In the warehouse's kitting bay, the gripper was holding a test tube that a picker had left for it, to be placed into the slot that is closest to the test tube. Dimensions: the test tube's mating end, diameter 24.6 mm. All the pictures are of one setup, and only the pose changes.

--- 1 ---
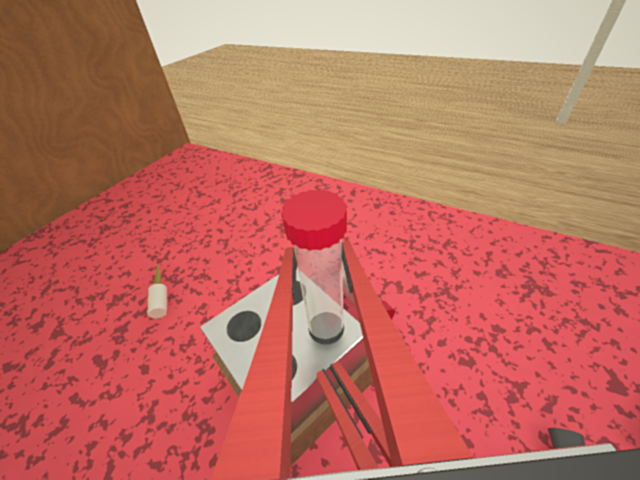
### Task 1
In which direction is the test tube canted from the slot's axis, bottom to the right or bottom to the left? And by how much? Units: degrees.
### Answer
0 deg
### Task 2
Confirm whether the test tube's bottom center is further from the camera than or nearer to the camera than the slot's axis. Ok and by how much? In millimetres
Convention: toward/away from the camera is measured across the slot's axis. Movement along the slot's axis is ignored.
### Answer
0.0 mm
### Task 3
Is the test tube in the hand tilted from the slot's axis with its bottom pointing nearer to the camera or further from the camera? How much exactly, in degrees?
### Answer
0 deg
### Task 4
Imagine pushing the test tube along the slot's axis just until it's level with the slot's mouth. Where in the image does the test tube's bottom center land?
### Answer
[326, 327]
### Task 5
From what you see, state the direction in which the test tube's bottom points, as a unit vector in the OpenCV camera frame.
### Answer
[0.07, 0.72, 0.69]

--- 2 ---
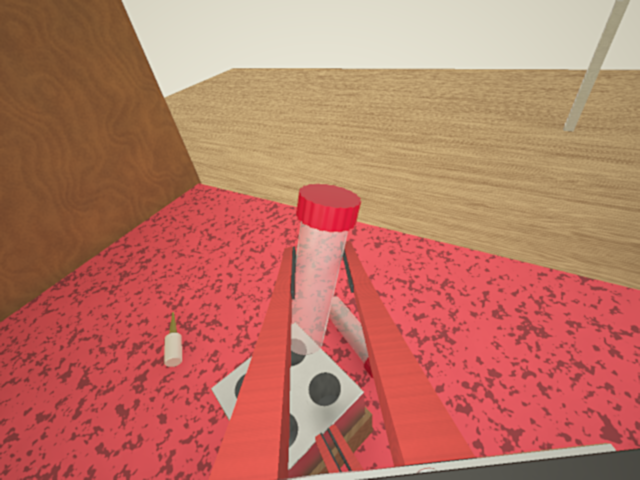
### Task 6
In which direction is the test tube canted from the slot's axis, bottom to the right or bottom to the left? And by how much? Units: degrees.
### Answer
left, 19 deg
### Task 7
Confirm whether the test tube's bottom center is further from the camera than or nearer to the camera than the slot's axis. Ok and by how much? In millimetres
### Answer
further, 5.5 mm
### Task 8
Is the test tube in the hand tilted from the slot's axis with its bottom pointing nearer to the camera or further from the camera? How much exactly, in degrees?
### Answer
nearer, 8 deg
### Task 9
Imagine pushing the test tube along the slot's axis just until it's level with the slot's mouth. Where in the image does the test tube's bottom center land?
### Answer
[316, 383]
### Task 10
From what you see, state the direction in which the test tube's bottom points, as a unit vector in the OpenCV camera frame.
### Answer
[-0.16, 0.86, 0.48]

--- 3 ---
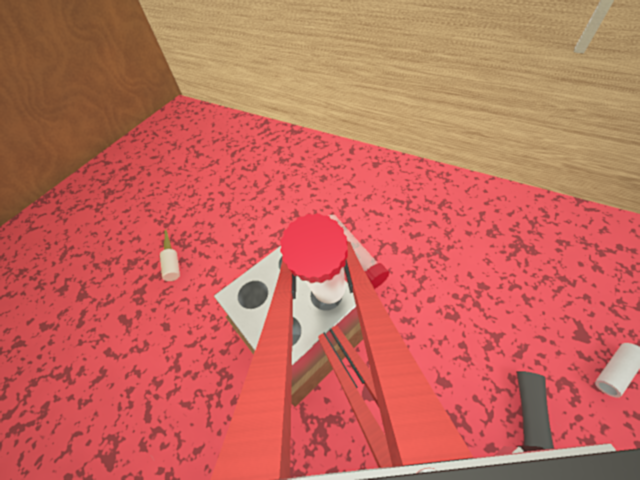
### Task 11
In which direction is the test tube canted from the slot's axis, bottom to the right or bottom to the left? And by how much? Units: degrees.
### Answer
right, 3 deg
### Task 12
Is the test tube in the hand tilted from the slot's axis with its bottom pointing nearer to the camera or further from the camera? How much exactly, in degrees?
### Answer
further, 15 deg
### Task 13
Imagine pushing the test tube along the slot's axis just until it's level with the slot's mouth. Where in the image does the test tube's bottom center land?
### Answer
[330, 295]
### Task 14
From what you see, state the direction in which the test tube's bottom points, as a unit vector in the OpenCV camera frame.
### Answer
[0.10, 0.34, 0.94]
